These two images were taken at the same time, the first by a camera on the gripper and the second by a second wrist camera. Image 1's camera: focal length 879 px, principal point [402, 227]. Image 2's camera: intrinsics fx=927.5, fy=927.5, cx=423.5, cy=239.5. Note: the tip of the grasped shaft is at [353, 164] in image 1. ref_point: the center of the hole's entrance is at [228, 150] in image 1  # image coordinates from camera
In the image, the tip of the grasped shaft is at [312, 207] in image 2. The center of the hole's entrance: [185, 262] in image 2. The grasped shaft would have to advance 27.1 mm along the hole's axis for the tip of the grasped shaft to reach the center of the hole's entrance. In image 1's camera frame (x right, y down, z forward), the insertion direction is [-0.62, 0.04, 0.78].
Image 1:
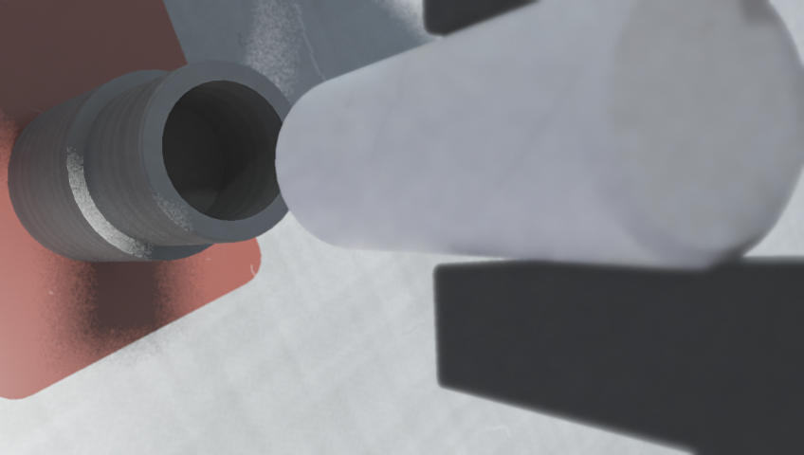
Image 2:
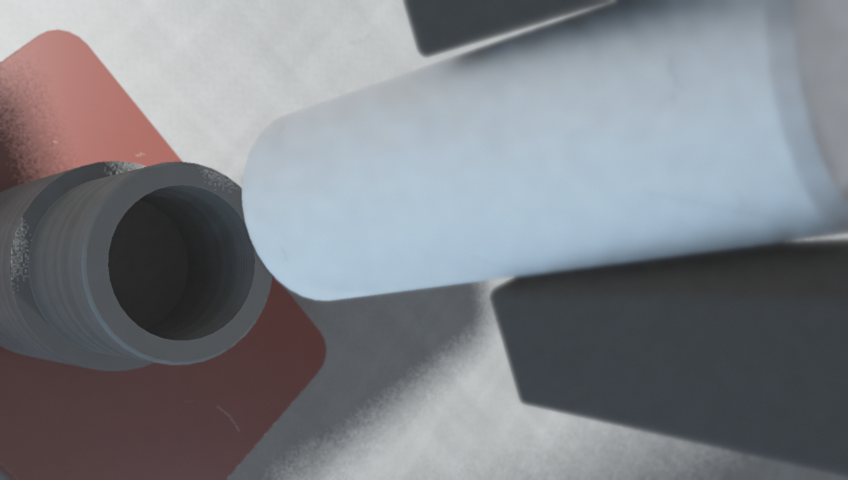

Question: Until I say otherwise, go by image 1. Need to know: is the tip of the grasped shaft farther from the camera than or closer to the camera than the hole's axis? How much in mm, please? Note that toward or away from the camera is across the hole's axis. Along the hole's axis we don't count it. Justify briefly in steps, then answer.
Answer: Image 1: leading end at [353, 164], hole at [228, 150]
Image 2: leading end at [312, 207], hole at [185, 262]
Let g be the gap along the axis, d the offset away from image 1's camera, and s the offset downward in image 1
s ≈ 3.9 mm
In image 1 it looks 11.1 mm out along the axis: 0.47 g + 0.88 d - 0.03 s = 11.1
In image 2 it looks 10.8 mm out along the axis: 0.41 g - 0.79 d - 0.45 s = 10.8
Solving: g = 27.2 mm, d = -1.8 mm
=> 1.8 mm closer

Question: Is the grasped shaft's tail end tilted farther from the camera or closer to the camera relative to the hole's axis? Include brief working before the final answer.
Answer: If it were straight, the grasped shaft would be seen about 36° from end-on
It's seen about 25° from end-on
Its tail end leans 36 - 25 = 11° closer to the camera, so its leading end points farther from the camera
=> Closer
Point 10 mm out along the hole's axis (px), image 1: [270, 141]
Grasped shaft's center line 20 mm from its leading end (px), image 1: [463, 147]
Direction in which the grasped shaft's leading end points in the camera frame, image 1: [-0.47, 0.00, 0.88]
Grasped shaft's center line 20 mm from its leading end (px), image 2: [494, 164]
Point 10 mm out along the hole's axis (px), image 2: [227, 260]
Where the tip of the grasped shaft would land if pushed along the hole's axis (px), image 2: [180, 223]
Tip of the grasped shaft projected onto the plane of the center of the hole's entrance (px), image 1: [222, 185]

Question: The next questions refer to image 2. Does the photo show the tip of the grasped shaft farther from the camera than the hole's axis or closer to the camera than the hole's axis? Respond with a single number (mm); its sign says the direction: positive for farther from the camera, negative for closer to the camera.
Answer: -0.1

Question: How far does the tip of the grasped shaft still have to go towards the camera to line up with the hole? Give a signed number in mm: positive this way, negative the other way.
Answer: -0.1
